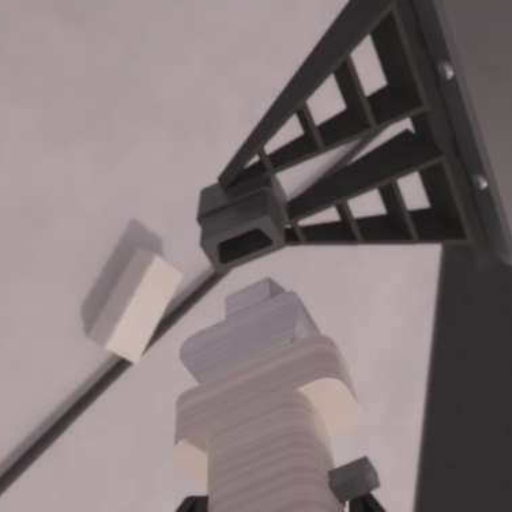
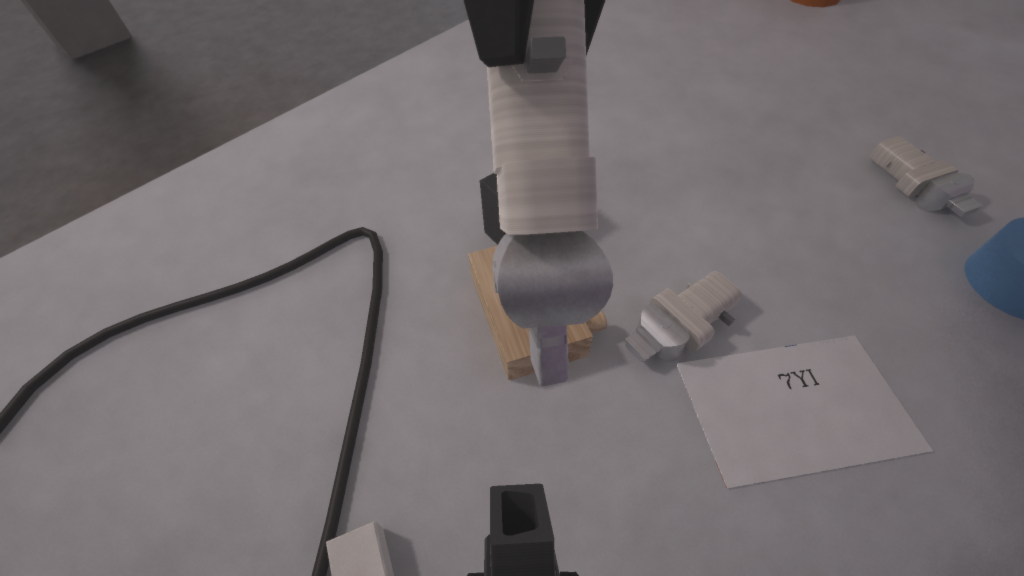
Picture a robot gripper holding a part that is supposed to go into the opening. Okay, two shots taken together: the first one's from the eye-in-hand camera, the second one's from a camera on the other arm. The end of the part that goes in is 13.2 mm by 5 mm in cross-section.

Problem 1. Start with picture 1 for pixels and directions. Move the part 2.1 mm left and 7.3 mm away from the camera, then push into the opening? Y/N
No. Tilt the part's back end 4 degrees left, pivoting on its tip. Then make that move, and guide it straight in.
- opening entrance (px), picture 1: (242, 245)
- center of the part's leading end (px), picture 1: (251, 294)
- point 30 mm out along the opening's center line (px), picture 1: (241, 332)
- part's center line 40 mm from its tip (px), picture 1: (271, 471)
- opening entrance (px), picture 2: (519, 510)
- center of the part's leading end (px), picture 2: (549, 372)
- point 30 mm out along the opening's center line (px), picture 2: (513, 350)
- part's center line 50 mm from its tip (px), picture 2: (532, 54)
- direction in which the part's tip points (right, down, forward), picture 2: [0.06, 0.98, 0.16]
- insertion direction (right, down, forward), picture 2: [0.03, 0.99, 0.10]
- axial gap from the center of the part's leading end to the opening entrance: 27.2 mm
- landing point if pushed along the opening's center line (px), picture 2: (553, 525)
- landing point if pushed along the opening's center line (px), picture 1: (251, 220)
